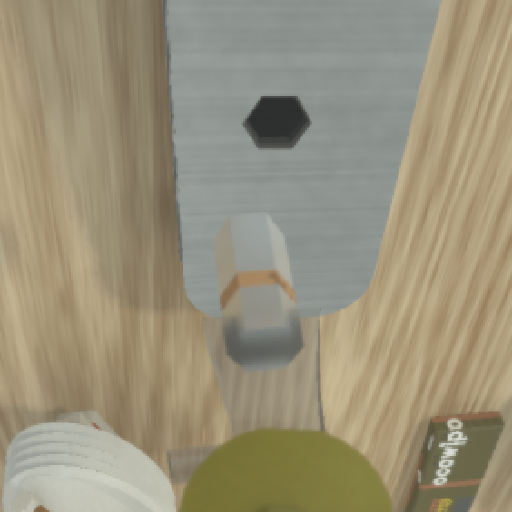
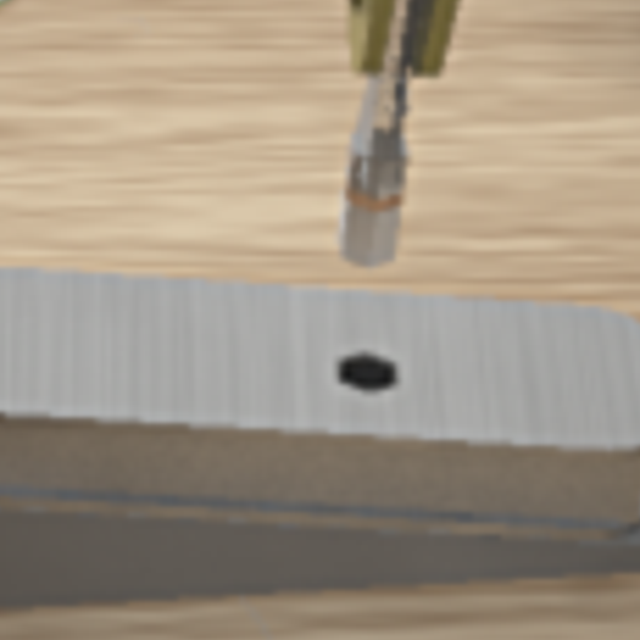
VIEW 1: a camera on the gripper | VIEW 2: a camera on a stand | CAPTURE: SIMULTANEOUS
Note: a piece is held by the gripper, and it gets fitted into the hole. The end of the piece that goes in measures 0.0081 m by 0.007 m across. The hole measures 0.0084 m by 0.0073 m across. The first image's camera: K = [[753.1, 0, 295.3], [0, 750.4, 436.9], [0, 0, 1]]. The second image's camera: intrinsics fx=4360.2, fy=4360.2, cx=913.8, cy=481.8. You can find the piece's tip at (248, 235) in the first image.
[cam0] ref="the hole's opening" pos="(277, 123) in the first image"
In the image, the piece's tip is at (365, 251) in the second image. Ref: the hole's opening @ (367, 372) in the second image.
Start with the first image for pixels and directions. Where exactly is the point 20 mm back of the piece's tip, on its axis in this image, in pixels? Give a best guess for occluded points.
(269, 377)

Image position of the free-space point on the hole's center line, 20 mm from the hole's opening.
(298, 228)

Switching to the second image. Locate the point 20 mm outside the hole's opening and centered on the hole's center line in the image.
(384, 249)

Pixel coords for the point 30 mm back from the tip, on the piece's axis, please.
(391, 54)

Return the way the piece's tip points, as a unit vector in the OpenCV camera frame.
[-0.18, 0.79, 0.59]

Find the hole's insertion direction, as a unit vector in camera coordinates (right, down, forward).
[-0.18, 0.79, 0.59]

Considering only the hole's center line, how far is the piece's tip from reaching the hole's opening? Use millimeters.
24.2 mm

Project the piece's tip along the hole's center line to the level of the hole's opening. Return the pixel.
(346, 401)

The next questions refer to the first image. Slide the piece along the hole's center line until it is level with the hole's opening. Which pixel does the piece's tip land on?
(228, 103)

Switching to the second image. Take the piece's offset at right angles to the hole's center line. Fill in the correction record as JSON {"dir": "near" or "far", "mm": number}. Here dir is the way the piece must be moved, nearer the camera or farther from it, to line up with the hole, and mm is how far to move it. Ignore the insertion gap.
{"dir": "far", "mm": 7.0}

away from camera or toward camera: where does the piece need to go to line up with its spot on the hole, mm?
away from camera, 7.0 mm

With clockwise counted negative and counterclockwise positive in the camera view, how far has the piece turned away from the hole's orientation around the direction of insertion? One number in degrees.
+3°

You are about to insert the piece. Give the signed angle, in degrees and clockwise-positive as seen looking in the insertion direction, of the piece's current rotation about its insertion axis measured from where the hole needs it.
-3°

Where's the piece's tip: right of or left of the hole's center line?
Left

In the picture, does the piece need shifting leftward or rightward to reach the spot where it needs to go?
It needs shifting rightward.
